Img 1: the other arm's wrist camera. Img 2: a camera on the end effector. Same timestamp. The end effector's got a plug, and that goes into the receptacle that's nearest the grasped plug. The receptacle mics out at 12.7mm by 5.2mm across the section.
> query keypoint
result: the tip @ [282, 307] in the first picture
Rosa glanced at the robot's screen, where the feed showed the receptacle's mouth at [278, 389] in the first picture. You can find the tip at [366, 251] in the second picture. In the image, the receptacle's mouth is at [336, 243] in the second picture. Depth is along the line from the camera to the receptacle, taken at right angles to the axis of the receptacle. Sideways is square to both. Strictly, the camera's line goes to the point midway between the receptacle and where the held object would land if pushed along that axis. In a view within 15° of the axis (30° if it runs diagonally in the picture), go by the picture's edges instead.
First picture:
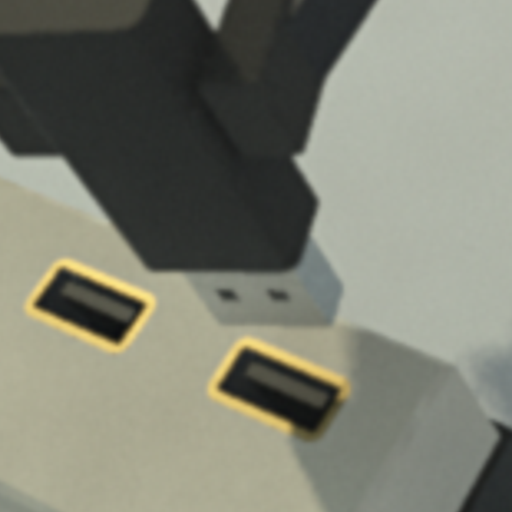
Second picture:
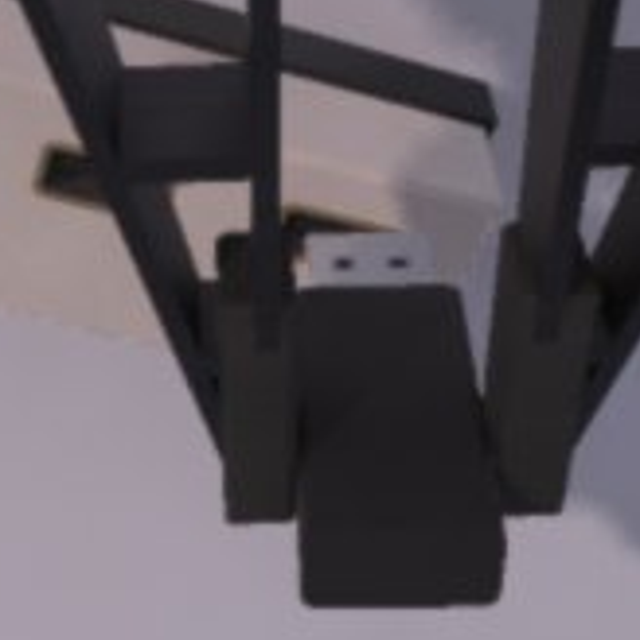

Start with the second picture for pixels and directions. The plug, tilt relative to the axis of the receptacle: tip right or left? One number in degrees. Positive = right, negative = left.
1.0
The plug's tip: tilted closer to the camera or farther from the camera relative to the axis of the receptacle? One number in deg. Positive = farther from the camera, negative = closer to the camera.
3.0
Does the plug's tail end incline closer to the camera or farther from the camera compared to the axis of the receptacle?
Closer
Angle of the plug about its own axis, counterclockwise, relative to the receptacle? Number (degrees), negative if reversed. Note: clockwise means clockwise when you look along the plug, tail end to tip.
19.5
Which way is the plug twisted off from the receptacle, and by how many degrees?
Counterclockwise, 19.5°
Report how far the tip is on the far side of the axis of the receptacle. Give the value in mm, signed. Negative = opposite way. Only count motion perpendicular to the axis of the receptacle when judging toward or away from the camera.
-4
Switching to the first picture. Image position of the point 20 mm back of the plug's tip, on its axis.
[199, 185]
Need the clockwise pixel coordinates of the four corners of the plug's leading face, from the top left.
[233, 286], [346, 286], [333, 328], [219, 327]
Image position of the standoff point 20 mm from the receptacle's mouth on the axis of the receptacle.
[198, 285]
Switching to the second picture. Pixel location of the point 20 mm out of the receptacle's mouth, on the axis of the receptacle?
[351, 361]
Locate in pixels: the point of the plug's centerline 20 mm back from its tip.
[379, 369]
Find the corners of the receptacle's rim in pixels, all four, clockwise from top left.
[288, 208], [402, 238], [383, 276], [271, 248]
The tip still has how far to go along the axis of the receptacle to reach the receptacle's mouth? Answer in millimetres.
8 mm
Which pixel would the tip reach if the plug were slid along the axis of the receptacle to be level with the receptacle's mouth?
[360, 206]
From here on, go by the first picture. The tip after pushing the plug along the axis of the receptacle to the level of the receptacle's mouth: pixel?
[311, 347]
